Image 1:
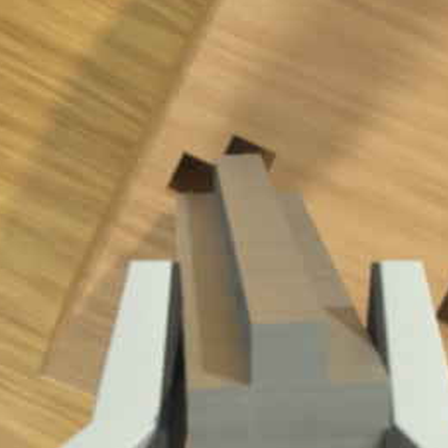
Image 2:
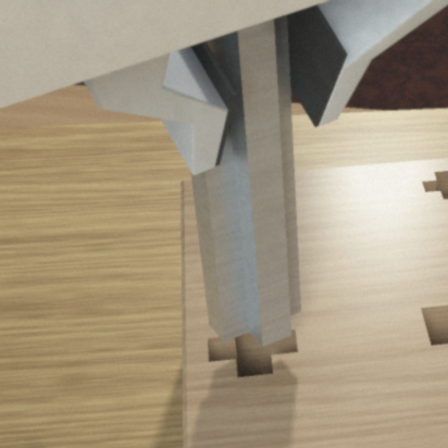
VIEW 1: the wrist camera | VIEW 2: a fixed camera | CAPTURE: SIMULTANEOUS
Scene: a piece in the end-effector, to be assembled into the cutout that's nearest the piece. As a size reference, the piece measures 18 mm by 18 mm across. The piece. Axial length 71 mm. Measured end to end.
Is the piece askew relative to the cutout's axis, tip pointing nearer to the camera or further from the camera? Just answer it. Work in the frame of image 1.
Further

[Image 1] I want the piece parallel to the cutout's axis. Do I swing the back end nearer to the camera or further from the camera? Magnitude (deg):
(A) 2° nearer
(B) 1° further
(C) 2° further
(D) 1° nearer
C

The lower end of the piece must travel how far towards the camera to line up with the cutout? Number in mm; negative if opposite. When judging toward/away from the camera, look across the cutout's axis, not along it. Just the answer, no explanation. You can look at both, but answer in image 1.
0.5

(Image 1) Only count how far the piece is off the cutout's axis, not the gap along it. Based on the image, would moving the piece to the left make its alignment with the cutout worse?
No

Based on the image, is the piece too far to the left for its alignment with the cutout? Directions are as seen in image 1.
No

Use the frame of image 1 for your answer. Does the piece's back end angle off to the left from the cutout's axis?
No

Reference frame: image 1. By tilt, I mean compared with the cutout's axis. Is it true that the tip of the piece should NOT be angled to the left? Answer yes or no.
yes

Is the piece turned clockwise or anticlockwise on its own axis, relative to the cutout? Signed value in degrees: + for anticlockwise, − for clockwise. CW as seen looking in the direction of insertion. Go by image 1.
26

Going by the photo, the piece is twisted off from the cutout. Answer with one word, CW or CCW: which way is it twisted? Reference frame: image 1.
CCW

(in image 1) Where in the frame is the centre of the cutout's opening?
(228, 197)

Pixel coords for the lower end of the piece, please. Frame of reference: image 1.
(237, 214)

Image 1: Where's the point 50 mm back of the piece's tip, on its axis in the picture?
(268, 334)

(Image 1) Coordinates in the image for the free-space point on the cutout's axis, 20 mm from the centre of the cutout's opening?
(229, 238)

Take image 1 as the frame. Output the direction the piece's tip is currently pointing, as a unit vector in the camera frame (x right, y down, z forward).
[-0.10, -0.13, 0.99]

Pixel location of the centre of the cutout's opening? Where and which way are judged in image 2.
(252, 345)

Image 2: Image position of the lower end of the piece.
(255, 318)

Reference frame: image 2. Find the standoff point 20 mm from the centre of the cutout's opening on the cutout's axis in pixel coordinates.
(243, 271)

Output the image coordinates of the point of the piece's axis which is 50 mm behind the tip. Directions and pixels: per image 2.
(237, 95)

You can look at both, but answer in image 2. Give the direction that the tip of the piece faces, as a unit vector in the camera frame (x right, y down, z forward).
[-0.04, 0.78, 0.62]

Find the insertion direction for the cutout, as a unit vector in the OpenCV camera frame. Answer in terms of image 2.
[-0.02, 0.75, 0.67]

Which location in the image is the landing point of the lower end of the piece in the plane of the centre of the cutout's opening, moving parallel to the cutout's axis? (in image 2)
(258, 344)

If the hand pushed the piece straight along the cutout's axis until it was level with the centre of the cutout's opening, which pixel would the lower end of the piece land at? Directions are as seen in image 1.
(237, 200)

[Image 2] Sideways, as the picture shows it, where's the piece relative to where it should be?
Too far right
